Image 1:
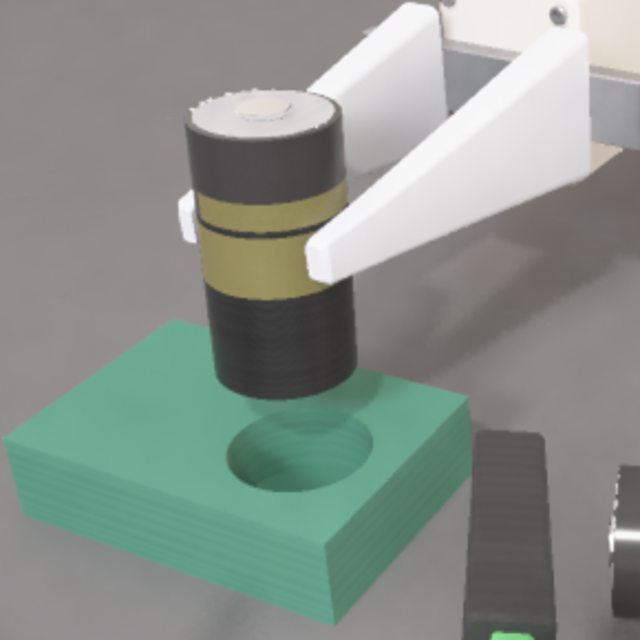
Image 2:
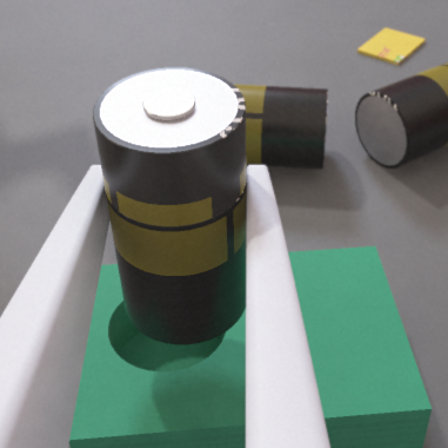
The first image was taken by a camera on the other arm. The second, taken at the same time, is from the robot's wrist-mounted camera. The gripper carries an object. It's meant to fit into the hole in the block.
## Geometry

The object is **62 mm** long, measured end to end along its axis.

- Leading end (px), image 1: (286, 364)
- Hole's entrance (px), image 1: (299, 448)
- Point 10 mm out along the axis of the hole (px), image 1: (295, 412)
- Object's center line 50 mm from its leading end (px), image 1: (268, 161)
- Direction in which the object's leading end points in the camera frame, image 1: [0.00, 0.87, 0.49]
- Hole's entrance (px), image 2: (167, 324)
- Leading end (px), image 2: (186, 296)
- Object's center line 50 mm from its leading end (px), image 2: (173, 146)
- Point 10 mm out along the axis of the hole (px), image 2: (165, 299)
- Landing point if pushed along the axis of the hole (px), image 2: (189, 340)
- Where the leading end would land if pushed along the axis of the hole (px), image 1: (295, 427)
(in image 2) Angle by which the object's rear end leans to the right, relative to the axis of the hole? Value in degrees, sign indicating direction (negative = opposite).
-0.6
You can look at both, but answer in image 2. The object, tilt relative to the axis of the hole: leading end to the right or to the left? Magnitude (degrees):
Right, 0.6°
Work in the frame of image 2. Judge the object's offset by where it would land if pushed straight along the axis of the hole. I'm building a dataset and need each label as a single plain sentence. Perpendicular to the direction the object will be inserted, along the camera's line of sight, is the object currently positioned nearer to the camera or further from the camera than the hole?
It is positioned nearer to the camera.
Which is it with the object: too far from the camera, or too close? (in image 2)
Too close to the camera, 7 mm.
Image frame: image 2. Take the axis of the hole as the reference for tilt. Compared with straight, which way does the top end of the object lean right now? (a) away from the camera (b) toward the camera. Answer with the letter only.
b
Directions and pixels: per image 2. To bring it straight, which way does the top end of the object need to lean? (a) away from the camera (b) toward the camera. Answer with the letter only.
a
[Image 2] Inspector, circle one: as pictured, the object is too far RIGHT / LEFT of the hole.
Right
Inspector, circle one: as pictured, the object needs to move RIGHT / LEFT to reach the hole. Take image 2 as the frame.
Left
